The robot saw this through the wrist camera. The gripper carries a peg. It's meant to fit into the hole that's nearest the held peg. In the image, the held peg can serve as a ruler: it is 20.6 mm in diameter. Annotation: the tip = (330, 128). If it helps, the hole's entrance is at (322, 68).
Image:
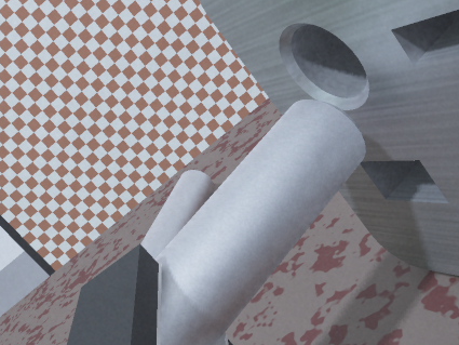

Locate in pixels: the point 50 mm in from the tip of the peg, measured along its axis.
(196, 286)
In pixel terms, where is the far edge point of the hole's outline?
(306, 87)
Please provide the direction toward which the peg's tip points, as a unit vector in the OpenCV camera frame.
[0.65, -0.70, 0.31]
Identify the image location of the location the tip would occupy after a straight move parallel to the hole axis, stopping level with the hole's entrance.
(349, 108)
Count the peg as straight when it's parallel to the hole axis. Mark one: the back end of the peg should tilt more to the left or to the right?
left
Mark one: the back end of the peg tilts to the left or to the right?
right
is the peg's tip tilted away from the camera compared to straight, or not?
yes
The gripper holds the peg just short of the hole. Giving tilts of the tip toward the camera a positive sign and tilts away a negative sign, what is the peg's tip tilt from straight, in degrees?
-4.5°
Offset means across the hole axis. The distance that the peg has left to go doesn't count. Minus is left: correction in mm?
-11.0 mm
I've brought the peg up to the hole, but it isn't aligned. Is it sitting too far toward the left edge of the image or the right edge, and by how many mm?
The right edge, 11.0 mm
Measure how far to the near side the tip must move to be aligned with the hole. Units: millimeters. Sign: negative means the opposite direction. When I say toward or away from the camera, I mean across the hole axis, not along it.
4.8
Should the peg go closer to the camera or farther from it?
Closer
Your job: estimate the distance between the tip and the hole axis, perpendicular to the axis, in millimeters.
11.9 mm
